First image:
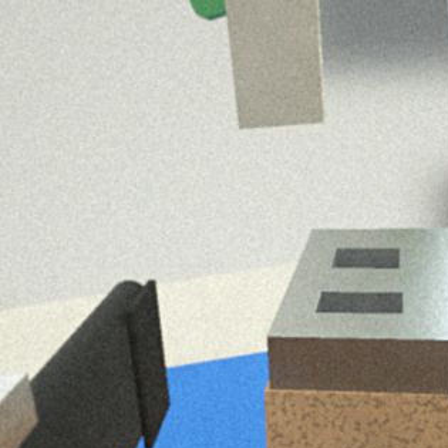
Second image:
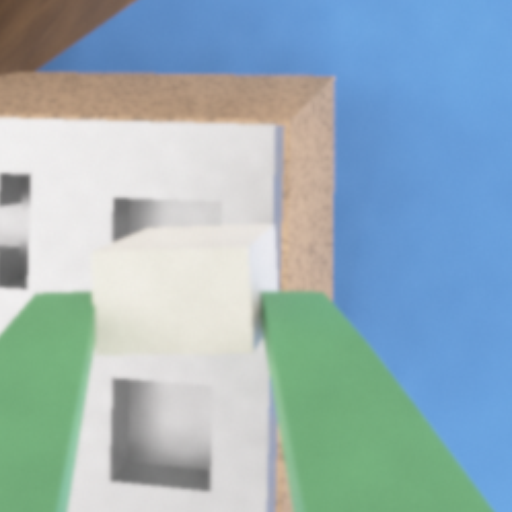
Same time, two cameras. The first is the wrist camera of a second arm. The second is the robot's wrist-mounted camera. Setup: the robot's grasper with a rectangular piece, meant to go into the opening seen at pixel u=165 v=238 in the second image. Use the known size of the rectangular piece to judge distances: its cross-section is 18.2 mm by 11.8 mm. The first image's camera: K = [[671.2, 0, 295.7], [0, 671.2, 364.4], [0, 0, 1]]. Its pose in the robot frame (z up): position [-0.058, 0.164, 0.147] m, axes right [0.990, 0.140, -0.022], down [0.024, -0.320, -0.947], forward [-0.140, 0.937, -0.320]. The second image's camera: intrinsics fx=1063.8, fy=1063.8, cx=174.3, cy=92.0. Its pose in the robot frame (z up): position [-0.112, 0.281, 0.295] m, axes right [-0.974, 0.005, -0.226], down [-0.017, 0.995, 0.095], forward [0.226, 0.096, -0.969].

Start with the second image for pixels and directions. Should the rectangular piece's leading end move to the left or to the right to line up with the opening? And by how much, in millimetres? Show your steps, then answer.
Tip at (212, 267), opening at (165, 238)
Gap along the axis ≈ 42.4 mm
Pushed straight in, it lands at (257, 239)
Its miss has a component of 91.5 px to the right
Scale that way ≈ 5.37 px/mm
Offset = 91.5 / 5.37 = 17.0 mm
Answer: left, 17.0 mm

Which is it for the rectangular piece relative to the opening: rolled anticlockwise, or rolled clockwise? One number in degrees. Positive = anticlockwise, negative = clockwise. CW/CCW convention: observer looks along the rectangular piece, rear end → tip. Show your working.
Across its tip, its midline runs from (210, 226) to (214, 309)
Matched to the opening, that would run from (213, 226) to (211, 309)
So it's rolled about 4° anticlockwise
Answer: 4

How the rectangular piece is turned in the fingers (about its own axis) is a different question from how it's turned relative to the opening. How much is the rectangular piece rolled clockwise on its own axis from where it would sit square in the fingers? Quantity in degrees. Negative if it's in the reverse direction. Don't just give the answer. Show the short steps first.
Across its tip, its midline runs from (210, 226) to (214, 309)
Square in the fingers, that would run from (212, 226) to (213, 309)
So it's rolled about 3° anticlockwise
Answer: -3

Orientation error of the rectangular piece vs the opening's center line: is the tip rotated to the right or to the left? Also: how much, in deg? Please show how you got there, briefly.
Tip at (212, 267)
30 mm back along its center line: (173, 300)
If it were straight, that would be at (163, 298)
The difference has a component of 10.1 px to the right
At about 8.5 px/mm, that's 10.1 / 8.5 = 1.2 mm
Its rear end leans asin(1.2 / 30) = 2° that way, so its tip points to the left
Answer: left, 2 deg
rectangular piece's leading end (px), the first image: (283, 122)
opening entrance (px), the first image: (360, 302)
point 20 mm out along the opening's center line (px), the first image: (360, 222)
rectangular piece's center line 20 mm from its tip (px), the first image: (274, 21)
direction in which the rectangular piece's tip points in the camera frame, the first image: [0.08, 0.90, 0.44]
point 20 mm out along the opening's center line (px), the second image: (137, 249)
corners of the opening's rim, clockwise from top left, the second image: (112, 197), (222, 201), (220, 280), (110, 274)
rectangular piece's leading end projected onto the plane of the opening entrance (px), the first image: (291, 302)

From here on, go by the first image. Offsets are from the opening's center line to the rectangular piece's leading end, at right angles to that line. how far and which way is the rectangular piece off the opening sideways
17.0 mm left
